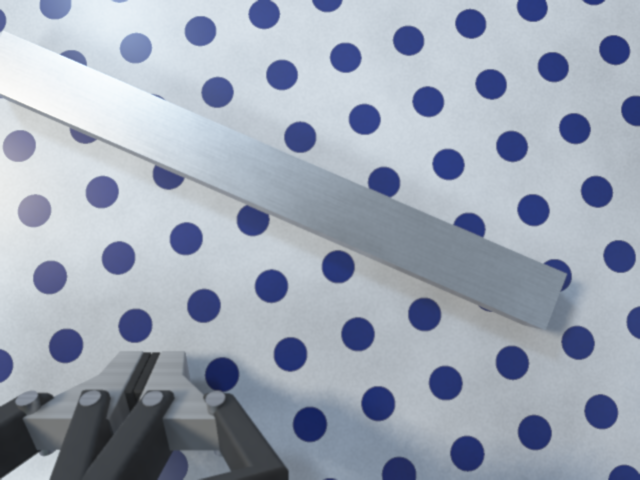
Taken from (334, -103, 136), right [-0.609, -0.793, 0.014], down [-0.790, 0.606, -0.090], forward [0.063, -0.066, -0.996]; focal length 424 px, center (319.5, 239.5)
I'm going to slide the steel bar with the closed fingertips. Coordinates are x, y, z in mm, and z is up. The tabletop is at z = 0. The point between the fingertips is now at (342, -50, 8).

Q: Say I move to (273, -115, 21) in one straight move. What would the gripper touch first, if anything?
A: Nothing

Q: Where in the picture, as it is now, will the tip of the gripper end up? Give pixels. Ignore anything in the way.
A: (493, 433)

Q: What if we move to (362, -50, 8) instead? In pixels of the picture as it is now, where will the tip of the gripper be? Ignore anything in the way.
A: (115, 310)

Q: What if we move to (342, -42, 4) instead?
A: (137, 381)

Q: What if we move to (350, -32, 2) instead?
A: (97, 378)
